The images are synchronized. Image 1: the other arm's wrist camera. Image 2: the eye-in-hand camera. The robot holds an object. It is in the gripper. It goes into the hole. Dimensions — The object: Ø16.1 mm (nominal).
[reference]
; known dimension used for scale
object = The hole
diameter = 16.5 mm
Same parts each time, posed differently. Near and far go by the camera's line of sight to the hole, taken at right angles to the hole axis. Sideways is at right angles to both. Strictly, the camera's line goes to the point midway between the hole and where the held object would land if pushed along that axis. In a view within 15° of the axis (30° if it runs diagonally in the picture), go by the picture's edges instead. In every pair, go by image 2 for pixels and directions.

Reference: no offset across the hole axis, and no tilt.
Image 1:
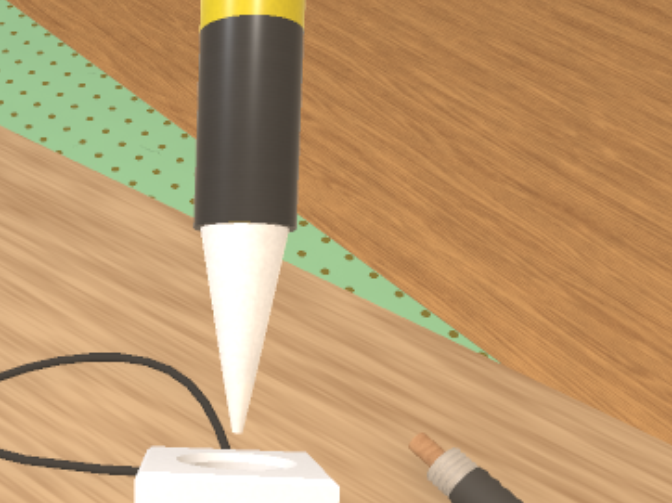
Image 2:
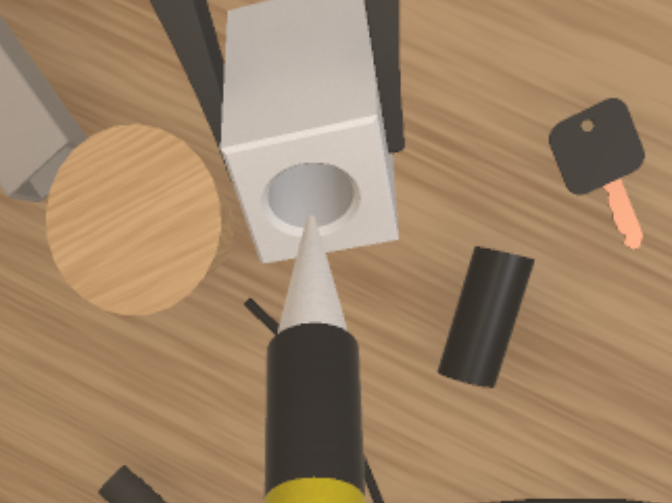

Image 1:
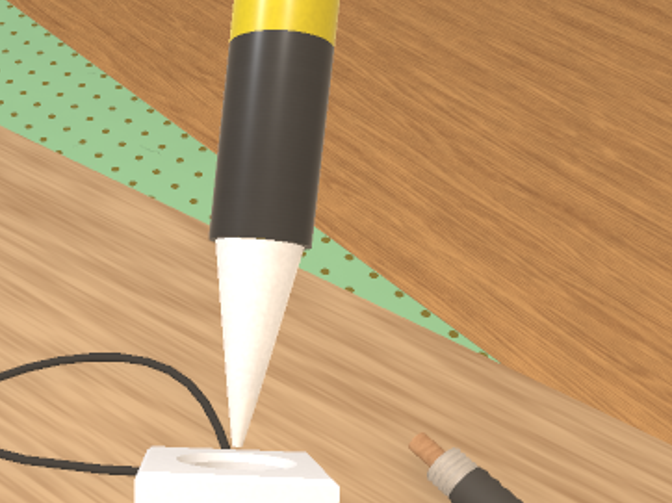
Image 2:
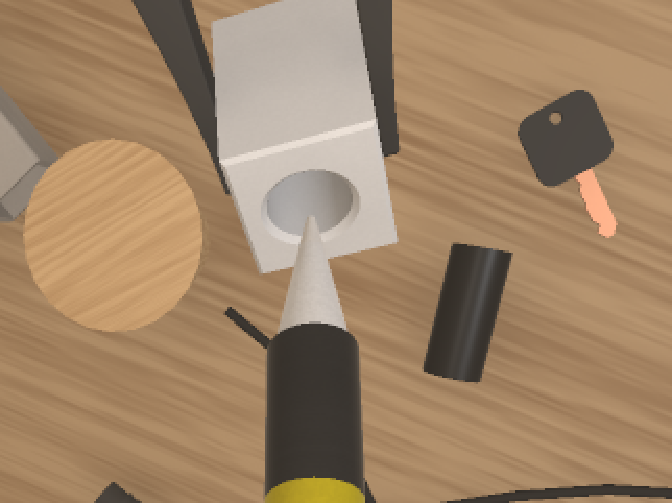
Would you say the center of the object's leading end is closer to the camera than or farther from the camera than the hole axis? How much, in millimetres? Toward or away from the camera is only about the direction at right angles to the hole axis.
0 mm

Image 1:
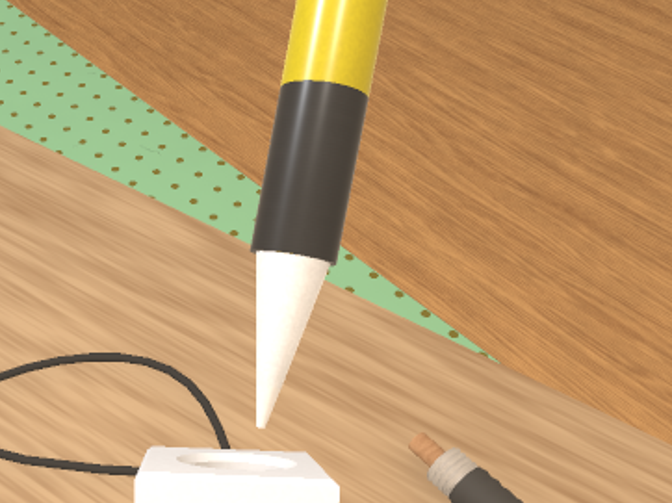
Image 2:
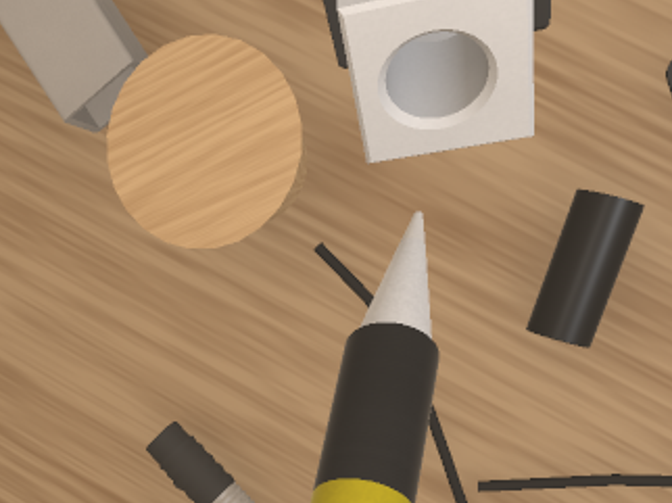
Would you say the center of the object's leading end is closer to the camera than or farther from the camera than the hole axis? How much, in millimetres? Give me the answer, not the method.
farther, 26 mm

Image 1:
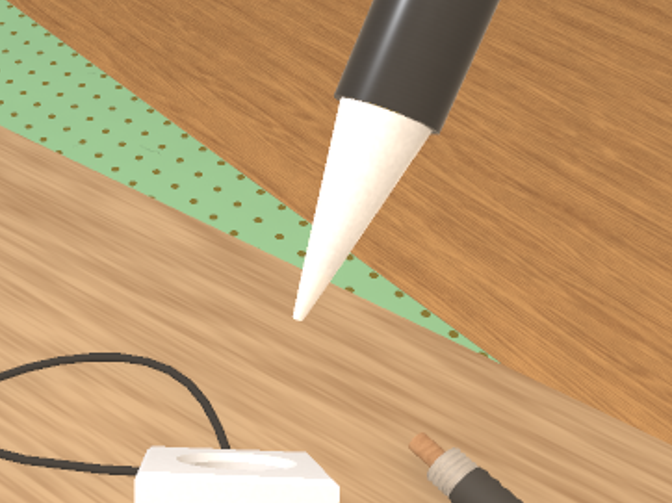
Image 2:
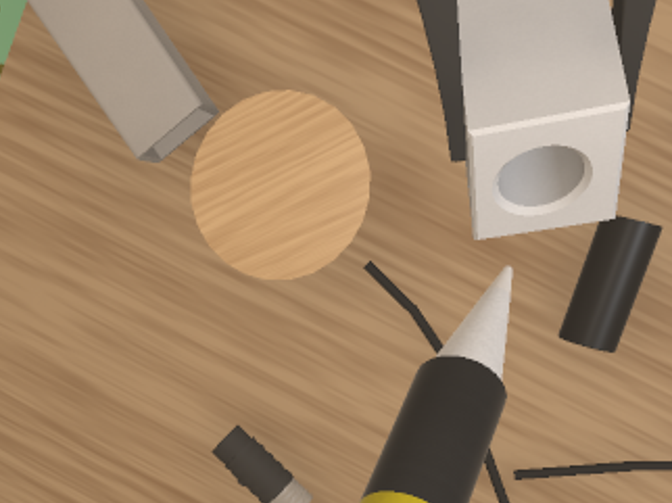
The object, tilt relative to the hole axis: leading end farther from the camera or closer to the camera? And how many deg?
farther, 13.9°
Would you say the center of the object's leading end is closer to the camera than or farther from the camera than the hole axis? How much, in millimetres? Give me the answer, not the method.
closer, 3 mm

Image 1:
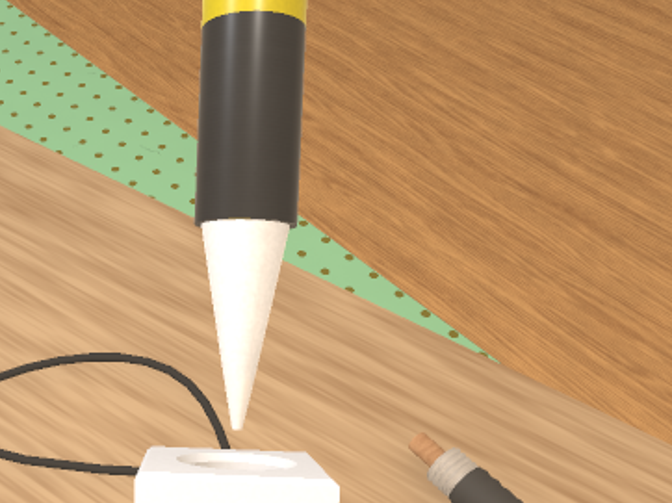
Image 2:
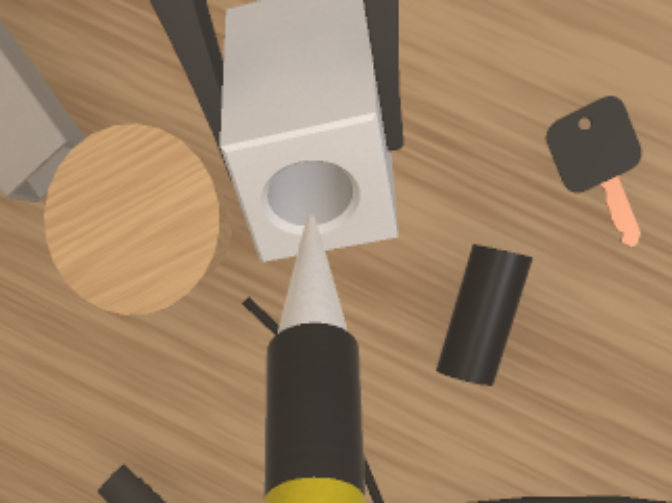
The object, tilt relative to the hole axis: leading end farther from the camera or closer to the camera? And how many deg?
0.0°
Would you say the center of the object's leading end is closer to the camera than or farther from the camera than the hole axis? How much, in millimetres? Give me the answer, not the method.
0 mm

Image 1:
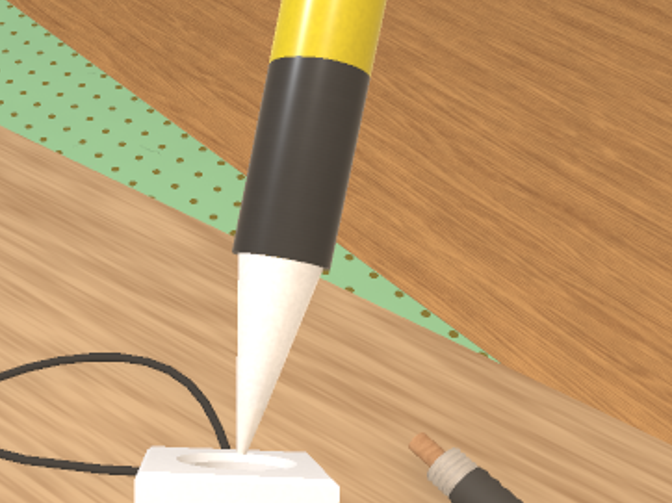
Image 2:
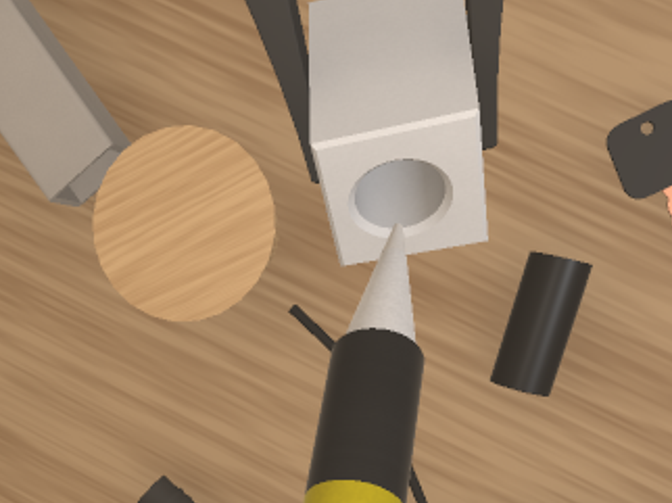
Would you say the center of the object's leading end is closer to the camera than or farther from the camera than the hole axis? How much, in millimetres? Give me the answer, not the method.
farther, 6 mm
